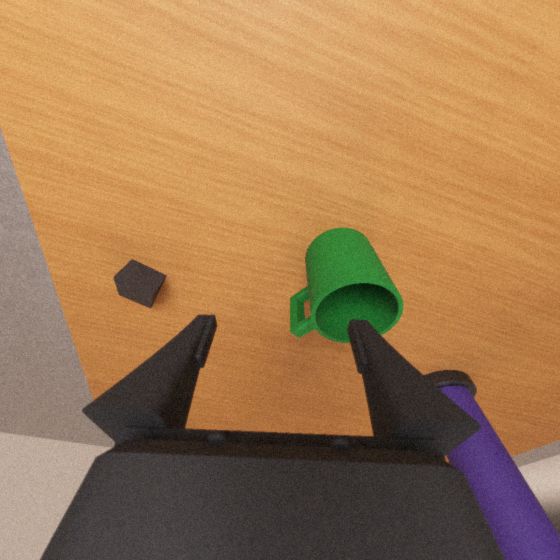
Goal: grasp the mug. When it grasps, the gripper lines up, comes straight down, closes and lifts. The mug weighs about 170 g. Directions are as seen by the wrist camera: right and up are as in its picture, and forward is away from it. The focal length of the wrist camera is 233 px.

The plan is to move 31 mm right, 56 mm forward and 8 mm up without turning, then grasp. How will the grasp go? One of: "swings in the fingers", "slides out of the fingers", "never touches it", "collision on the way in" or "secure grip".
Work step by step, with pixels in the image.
Open fingertips: [278, 296] and [367, 299]
Their height above the table: 78 mm
Way in: clear.
The fingers overlap it by 3 mm from their tips.
Width at the pads: 7 mm
Once gripped, the pads press on it head-on.
Weight: about 170 g
Center of mass: [338, 282], 31 mm horizontally from the middle of where it's gripped
The pads can hold that.
Answer: secure grip
